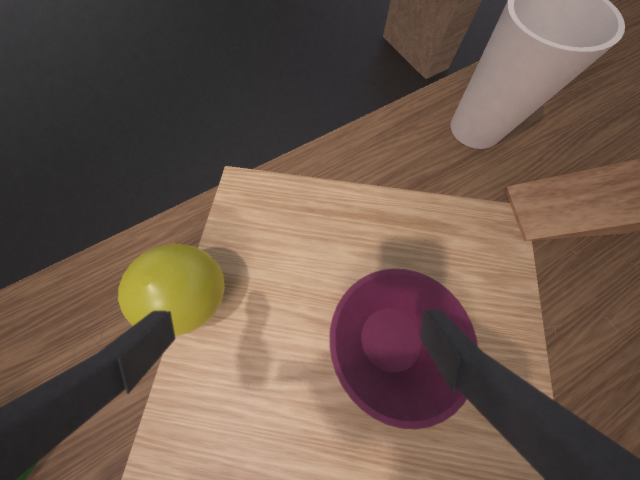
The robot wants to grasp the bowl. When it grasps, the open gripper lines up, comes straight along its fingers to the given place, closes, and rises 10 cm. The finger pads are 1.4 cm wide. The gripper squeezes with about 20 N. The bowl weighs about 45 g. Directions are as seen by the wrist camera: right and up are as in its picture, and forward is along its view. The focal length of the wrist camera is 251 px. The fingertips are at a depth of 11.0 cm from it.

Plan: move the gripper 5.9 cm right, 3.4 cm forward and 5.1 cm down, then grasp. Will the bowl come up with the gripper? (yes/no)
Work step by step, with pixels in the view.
Open fingertips: [310, 393] and [499, 393]
Their height above the table: 2.2 cm
Way in: clear.
The fingers overlap it by 1.5 cm from their tips.
They meet a corner or a slope.
That's too steep for friction to hold.
Answer: no
